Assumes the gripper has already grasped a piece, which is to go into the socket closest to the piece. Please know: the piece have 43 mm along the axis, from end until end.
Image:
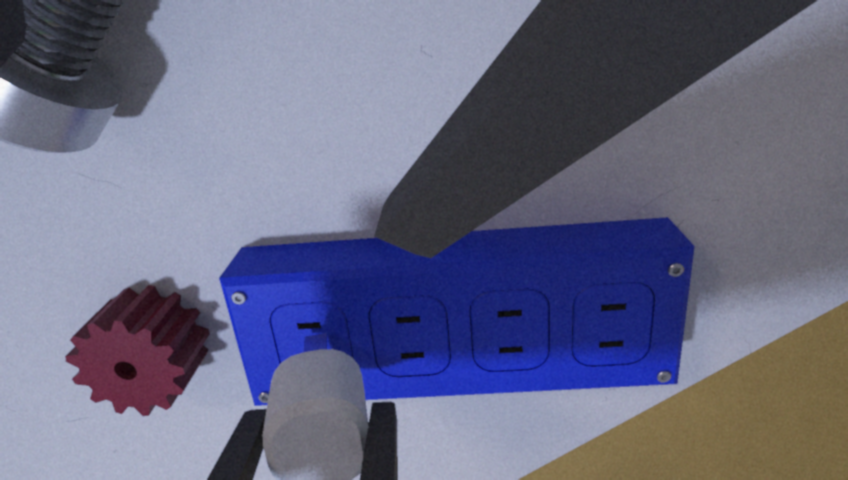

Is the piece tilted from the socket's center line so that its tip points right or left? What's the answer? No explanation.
left
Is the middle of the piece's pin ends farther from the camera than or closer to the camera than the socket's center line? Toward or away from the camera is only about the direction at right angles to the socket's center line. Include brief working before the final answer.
Tip at x=319, y=355, socket at x=312, y=343
Gap along the axis ≈ 2.9 mm
Pushed straight in, it lands at x=321, y=349
Its miss has a component of 3.3 px farther from the camera
Scale that way ≈ 2.72 px/mm
Offset = 3.3 / 2.72 = 1.2 mm
Final answer: farther
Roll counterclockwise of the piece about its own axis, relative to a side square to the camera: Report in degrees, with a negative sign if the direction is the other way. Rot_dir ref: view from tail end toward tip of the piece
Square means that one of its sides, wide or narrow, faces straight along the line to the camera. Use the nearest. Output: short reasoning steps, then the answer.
Across its tip, its midline runs from x=308, y=357 to x=329, y=353
Square to the camera, that would run from x=308, y=355 to x=330, y=355
So it's rolled about 10° counterclockwise
Final answer: 10
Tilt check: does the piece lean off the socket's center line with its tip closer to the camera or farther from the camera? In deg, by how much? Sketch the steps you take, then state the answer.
Tip at x=319, y=355
30 mm back along its center line: x=318, y=415
If it were straight, that would be at x=295, y=429
The difference has a component of 16.9 px closer to the camera
At about 3.08 px/mm, that's 16.9 / 3.08 = 5.5 mm
Its tail end leans asin(5.5 / 30) = 11° that way, so its tip points farther from the camera
Final answer: 11° farther
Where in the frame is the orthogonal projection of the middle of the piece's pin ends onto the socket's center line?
x=310, y=349
